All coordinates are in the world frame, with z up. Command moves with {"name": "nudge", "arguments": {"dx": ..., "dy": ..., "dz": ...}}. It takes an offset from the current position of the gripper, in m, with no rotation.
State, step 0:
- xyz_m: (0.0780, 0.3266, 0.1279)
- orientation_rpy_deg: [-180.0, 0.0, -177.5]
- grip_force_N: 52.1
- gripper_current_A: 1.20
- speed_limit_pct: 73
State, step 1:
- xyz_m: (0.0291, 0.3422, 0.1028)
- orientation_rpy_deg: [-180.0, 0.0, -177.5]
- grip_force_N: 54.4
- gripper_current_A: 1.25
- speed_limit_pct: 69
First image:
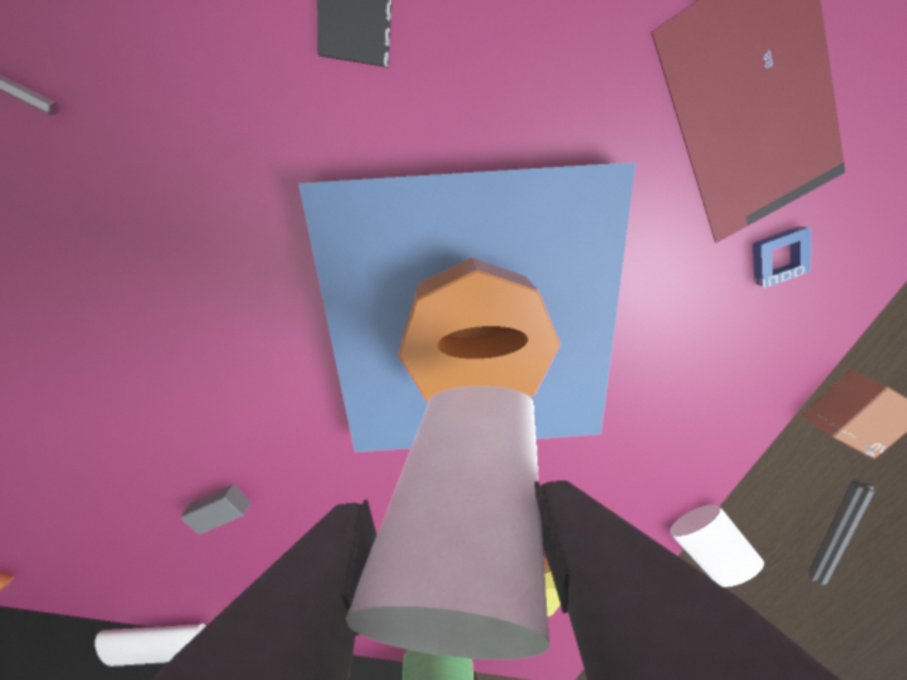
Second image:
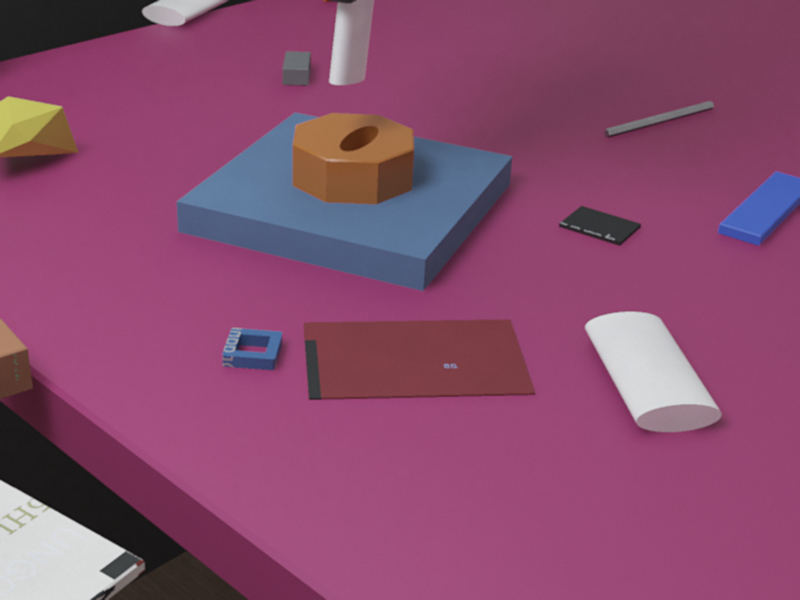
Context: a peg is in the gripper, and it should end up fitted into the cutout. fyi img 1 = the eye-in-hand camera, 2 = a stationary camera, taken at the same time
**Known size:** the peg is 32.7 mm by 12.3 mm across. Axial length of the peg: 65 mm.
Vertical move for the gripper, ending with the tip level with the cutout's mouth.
{"name": "nudge", "arguments": {"dx": 0.0000, "dy": 0.0000, "dz": -0.0259}}

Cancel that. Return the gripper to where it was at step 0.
{"name": "nudge", "arguments": {"dx": 0.0489, "dy": -0.0156, "dz": 0.0251}}

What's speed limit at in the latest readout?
69%
